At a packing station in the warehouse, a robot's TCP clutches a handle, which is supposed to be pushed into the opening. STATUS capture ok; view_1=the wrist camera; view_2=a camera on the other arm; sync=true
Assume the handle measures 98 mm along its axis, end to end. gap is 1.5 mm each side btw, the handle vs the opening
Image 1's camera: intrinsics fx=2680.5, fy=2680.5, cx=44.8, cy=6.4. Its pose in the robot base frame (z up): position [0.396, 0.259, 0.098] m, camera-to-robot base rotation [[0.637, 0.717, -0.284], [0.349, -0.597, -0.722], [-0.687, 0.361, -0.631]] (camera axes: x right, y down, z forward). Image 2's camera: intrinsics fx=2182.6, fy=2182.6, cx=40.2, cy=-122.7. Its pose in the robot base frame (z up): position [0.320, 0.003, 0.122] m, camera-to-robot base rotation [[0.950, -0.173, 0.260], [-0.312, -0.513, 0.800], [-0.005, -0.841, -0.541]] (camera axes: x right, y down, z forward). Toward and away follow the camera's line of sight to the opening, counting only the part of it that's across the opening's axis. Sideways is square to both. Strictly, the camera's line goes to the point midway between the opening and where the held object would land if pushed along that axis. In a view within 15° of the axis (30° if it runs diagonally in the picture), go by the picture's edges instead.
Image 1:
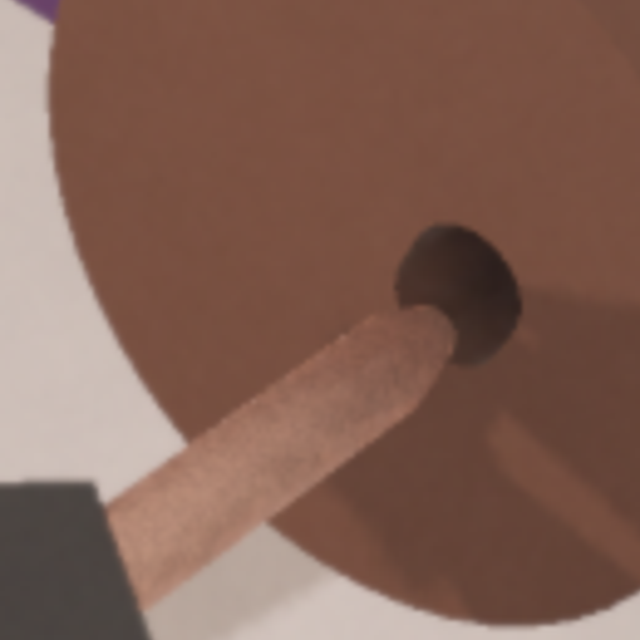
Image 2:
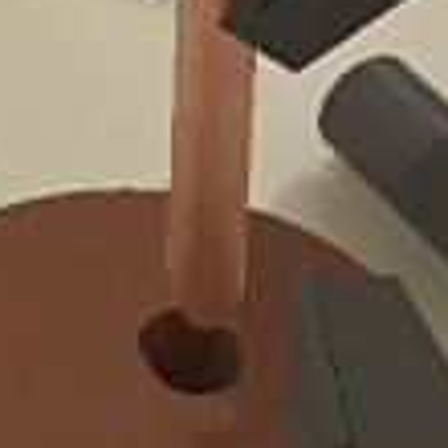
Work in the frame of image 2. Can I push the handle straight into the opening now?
Yes. It's lined up and straight, so slide it straight in.

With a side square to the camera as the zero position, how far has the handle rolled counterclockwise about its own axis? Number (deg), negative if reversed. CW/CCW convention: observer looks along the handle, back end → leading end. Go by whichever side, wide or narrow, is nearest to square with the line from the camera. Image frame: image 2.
27
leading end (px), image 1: (428,336)
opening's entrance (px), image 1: (456,295)
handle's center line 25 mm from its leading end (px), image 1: (164,529)
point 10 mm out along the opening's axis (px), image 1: (360,365)
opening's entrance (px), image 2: (191,351)
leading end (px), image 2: (203,311)
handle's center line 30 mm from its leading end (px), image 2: (215,43)
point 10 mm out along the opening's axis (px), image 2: (195,268)
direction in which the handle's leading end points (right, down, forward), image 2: [0.01, 0.84, 0.54]
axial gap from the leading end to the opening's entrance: 4.3 mm
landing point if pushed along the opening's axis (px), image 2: (201,347)
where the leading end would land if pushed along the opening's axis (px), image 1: (469,306)
